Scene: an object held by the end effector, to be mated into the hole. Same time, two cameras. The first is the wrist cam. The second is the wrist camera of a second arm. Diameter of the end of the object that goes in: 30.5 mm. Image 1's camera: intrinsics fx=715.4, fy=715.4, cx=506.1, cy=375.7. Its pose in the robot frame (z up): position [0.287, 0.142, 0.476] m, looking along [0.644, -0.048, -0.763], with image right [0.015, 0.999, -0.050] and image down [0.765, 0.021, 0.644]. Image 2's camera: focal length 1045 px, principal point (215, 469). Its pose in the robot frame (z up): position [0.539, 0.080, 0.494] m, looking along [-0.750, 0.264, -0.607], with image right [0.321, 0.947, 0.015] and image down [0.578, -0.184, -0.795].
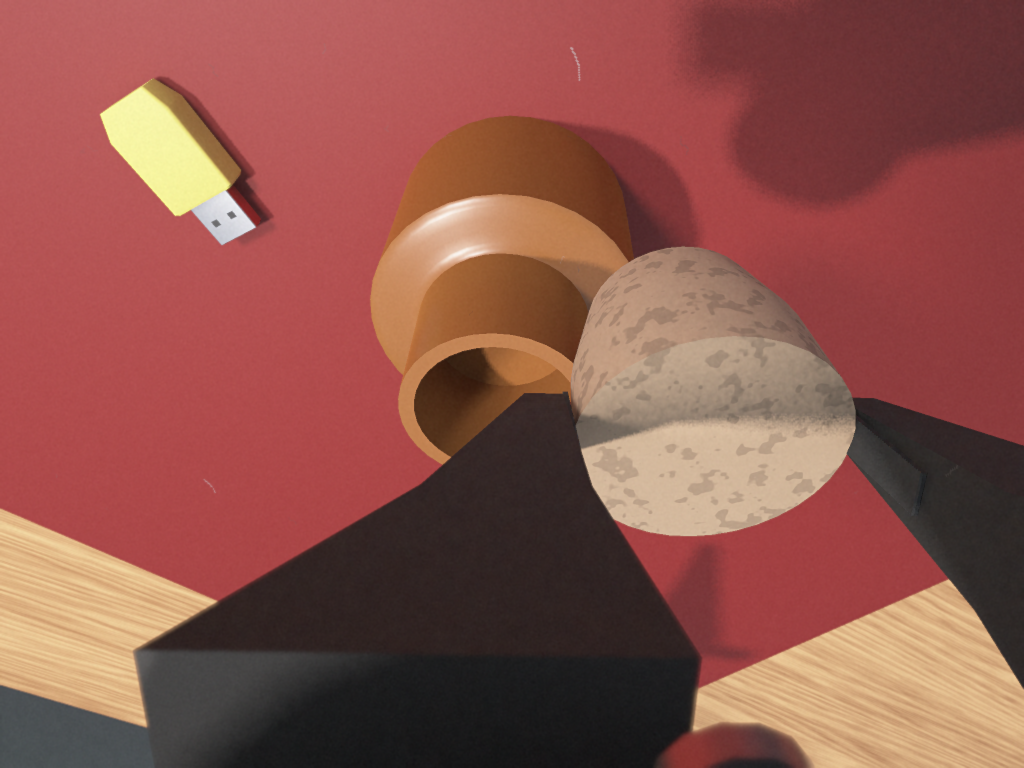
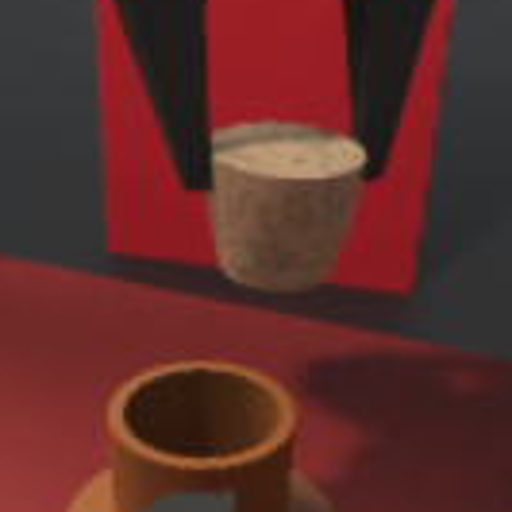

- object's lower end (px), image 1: (671, 321)
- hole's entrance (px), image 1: (496, 412)
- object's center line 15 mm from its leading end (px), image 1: (692, 389)
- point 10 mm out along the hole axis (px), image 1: (492, 451)
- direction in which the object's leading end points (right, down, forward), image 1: [0.01, -0.64, 0.77]
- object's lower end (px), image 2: (275, 265)
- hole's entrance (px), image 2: (202, 411)
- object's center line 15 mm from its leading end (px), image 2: (281, 199)
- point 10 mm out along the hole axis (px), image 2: (202, 367)
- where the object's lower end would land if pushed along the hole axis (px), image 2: (272, 317)
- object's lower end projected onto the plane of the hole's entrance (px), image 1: (661, 274)

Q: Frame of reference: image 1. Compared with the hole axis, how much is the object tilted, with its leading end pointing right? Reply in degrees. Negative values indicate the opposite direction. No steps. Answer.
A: -2.6

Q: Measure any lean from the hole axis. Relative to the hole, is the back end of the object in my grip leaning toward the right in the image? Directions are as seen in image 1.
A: Yes

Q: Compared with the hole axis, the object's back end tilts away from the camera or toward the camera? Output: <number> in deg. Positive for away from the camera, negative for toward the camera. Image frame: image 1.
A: -0.3

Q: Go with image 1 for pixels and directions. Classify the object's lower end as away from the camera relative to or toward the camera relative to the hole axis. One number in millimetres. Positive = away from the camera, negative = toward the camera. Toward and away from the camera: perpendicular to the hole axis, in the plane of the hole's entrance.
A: -29

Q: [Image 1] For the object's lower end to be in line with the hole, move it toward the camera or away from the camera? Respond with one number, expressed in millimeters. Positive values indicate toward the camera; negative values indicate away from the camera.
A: -29

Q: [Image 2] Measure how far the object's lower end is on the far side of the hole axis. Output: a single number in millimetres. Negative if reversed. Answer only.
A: 38

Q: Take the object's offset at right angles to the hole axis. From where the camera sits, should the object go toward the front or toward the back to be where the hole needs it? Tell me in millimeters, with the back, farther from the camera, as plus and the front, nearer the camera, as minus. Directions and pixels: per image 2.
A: -38 mm

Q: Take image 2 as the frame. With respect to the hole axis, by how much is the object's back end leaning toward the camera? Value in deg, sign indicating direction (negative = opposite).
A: -1.3
